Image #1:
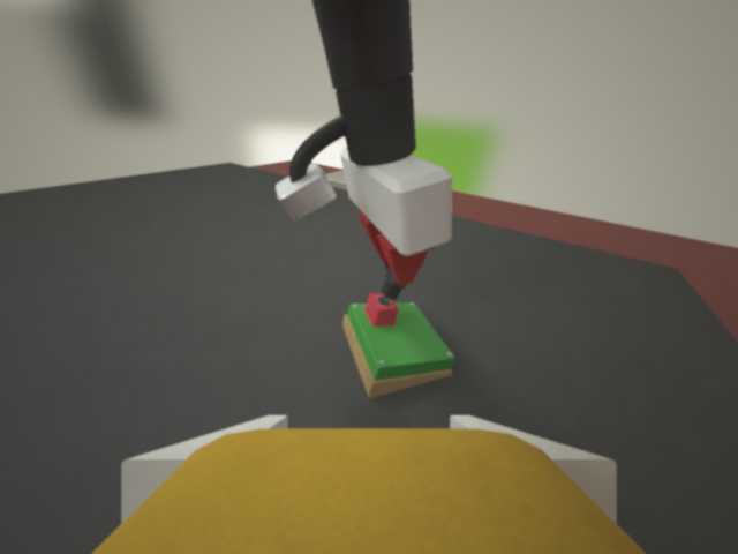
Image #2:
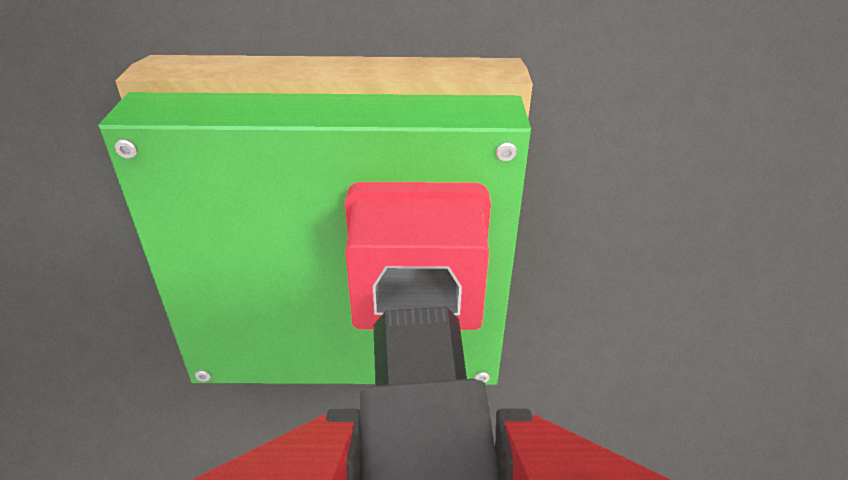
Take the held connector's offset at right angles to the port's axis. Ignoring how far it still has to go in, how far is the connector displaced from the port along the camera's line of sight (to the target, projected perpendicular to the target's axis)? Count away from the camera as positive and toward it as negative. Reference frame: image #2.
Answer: +2 mm

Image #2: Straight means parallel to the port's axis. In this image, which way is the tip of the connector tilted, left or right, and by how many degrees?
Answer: Left, 5 degrees

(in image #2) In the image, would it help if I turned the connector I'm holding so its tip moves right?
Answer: Yes

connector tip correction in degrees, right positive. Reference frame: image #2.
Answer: 5

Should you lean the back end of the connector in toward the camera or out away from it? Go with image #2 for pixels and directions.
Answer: toward

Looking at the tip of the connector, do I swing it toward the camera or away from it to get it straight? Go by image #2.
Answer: Away
